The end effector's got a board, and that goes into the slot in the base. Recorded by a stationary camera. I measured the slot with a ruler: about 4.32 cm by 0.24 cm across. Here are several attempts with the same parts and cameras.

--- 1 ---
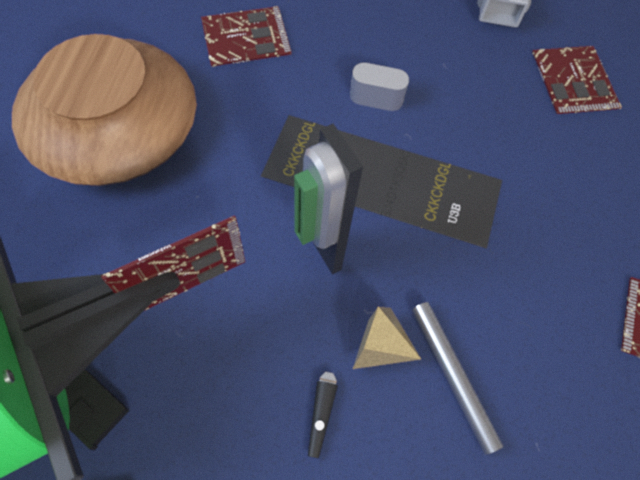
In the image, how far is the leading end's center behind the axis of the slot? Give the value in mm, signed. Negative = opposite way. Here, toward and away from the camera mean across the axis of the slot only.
0.0
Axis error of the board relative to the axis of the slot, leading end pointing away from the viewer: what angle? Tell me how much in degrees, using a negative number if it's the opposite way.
0
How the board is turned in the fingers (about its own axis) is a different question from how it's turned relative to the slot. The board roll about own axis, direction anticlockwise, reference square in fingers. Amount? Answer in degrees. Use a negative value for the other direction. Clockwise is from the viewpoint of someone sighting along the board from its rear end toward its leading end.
0

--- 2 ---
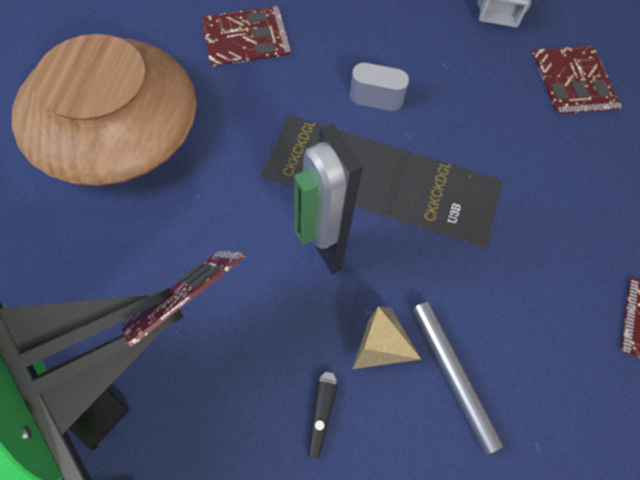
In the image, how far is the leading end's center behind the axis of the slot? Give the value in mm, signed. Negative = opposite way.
1.9
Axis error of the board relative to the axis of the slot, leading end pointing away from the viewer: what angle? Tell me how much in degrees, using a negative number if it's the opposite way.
6
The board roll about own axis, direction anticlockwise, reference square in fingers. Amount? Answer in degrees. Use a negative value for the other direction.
-6
